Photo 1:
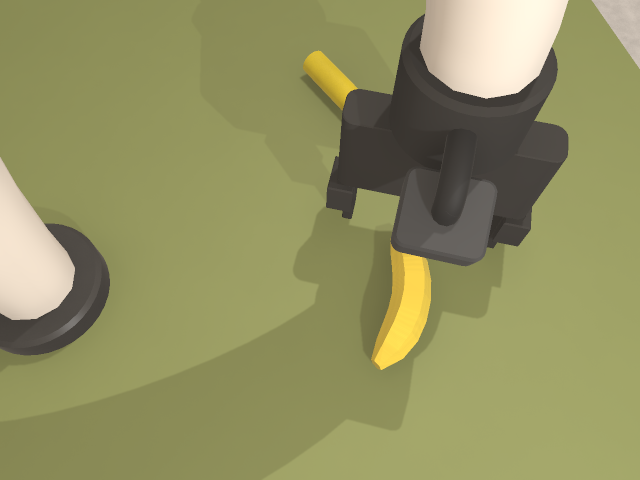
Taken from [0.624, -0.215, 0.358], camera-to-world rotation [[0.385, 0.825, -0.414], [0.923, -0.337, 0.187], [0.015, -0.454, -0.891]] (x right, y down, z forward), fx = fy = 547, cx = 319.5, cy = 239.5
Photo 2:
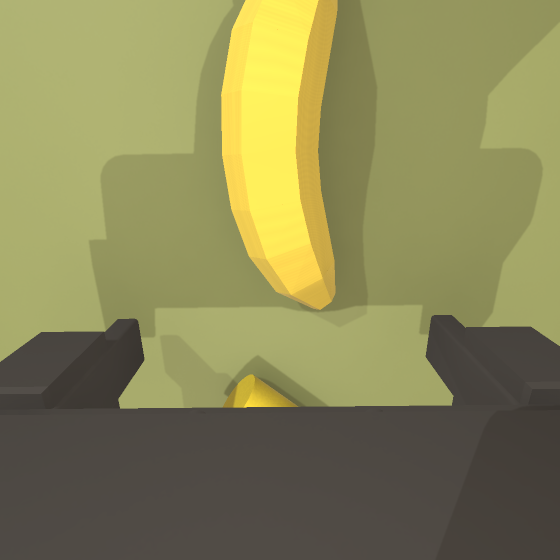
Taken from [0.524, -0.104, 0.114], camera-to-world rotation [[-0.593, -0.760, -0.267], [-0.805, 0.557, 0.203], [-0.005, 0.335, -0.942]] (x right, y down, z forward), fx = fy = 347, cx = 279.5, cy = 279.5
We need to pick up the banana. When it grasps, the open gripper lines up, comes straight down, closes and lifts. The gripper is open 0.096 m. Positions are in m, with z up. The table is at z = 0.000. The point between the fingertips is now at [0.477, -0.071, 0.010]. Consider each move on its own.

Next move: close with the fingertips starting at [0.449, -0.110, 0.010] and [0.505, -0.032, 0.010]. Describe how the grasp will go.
The fingers miss it, and close on air.

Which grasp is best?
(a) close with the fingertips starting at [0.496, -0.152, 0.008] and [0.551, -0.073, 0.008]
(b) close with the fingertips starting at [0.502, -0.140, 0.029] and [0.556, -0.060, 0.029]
(a)

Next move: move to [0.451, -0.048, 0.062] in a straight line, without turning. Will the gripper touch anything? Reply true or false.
false

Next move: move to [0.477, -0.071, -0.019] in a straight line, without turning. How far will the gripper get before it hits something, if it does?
About 0.012 m
